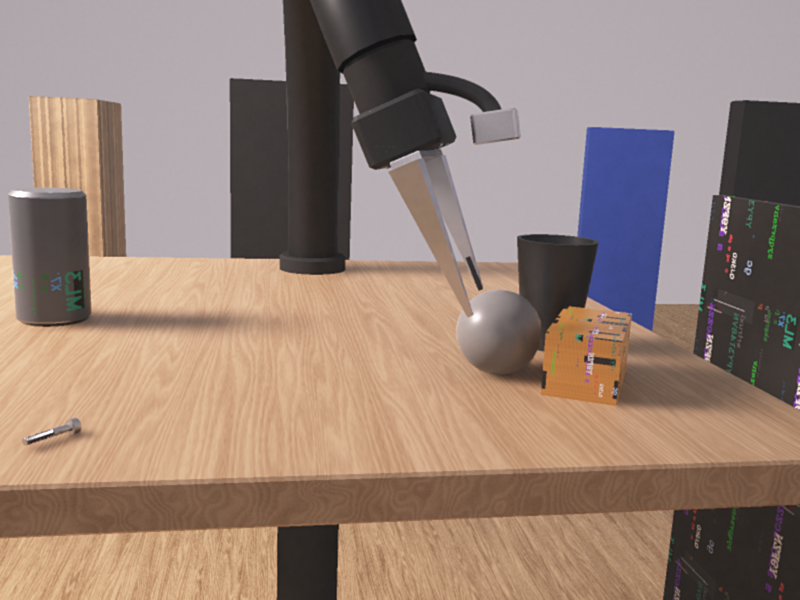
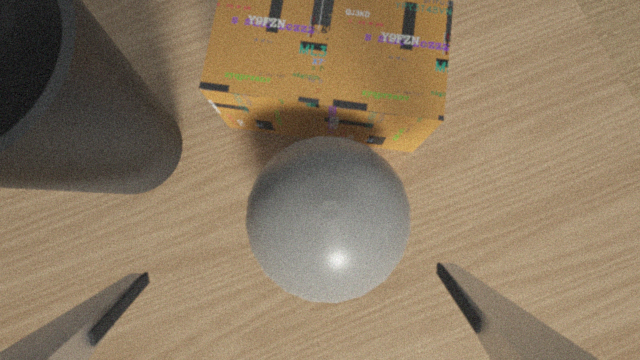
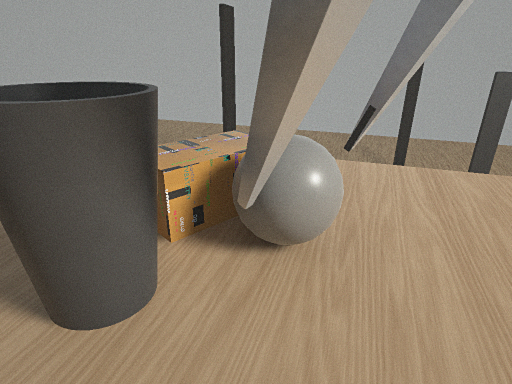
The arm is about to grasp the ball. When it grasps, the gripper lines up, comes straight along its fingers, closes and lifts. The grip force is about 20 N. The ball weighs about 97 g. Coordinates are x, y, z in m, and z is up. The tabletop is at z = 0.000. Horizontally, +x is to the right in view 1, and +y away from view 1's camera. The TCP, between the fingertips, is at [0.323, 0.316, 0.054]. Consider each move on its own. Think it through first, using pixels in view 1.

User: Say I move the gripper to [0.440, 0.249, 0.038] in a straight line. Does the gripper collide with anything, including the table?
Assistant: Path of the gripper's tip: [476, 301] to [641, 348]
Height above the table: 0.054 m to 0.038 m
After 0.074 m, a finger hits the box at [563, 311].
Answer: Yes.

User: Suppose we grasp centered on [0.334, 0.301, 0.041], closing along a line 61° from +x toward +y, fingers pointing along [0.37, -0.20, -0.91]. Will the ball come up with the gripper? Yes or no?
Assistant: Open fingertips: [465, 335] and [513, 311]
Their height above the table: 0.041 m
Way in: clear.
The fingers overlap it by 0.024 m from their tips.
Width at the pads: 0.063 m
Once gripped, the pads press on it about 15° from head-on.
Weight: about 97 g
Center of mass: [498, 332]
The pads can hold that.
Answer: Yes

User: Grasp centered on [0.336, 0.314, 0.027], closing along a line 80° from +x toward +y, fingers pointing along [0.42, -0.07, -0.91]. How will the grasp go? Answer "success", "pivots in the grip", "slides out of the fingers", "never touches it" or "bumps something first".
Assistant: Open fingertips: [485, 351] and [493, 321]
Their height above the table: 0.027 m
Way in: clear.
The fingers overlap it by 0.036 m from their tips.
Width at the pads: 0.064 m
Once gripped, the pads press on it about 15° from head-on.
Weight: about 97 g
Center of mass: [498, 332]
The pads can hold that.
Answer: success
